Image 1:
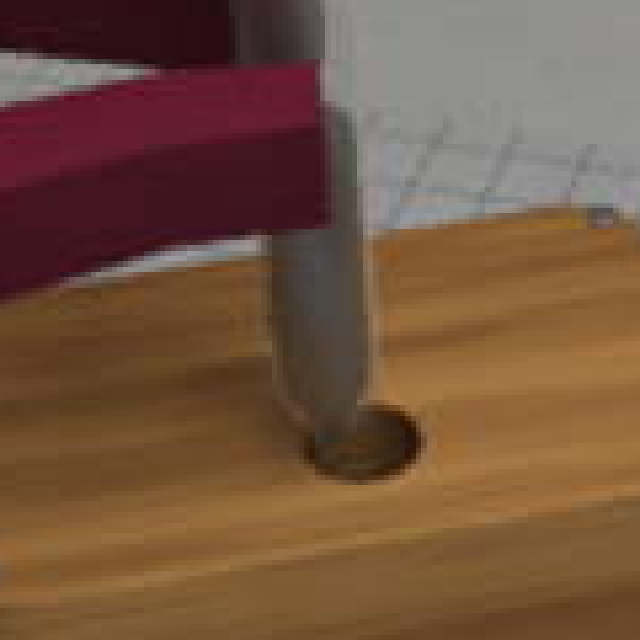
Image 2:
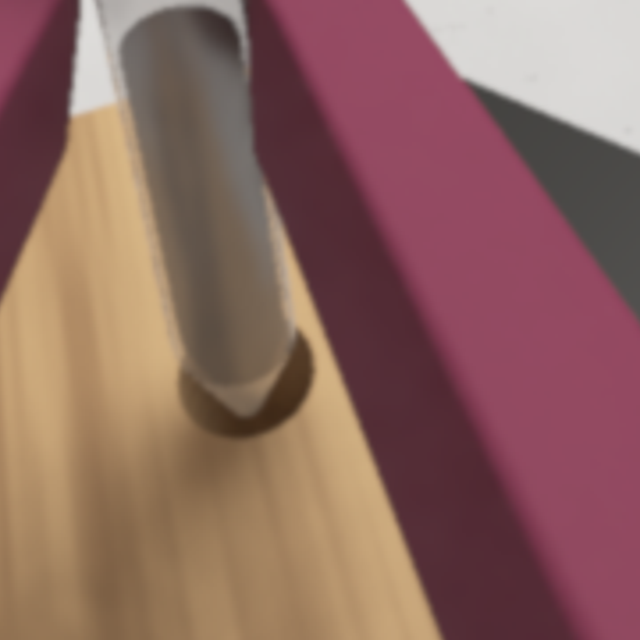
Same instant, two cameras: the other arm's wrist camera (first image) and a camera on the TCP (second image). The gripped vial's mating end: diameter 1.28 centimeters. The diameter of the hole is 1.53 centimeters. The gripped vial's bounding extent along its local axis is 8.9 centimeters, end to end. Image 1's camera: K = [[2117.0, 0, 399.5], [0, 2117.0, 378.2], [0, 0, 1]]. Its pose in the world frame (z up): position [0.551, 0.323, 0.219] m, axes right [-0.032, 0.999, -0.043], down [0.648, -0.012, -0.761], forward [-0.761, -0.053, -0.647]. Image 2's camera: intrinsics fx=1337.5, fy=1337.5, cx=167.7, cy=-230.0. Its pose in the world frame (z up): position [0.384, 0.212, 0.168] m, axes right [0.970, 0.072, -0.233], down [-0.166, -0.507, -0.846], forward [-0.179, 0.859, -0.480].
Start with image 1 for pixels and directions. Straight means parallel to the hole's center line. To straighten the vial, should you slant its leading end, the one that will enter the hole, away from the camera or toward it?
toward
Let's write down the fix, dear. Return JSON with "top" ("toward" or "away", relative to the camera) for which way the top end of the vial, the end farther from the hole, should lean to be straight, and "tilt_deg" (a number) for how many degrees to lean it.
{"top": "away", "tilt_deg": 5.1}
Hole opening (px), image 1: (362, 442)
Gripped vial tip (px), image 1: (332, 441)
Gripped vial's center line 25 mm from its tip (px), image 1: (319, 296)
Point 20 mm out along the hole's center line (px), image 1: (352, 317)
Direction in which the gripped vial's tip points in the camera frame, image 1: [0.04, 0.70, 0.71]
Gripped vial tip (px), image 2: (246, 402)
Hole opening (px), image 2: (245, 372)
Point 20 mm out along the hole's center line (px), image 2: (204, 247)
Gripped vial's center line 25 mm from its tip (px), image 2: (215, 238)
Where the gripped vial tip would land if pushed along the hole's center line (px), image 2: (246, 403)
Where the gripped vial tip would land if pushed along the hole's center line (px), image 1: (332, 443)
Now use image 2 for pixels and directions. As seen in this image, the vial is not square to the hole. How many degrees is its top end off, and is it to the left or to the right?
5.0 degrees, to the right
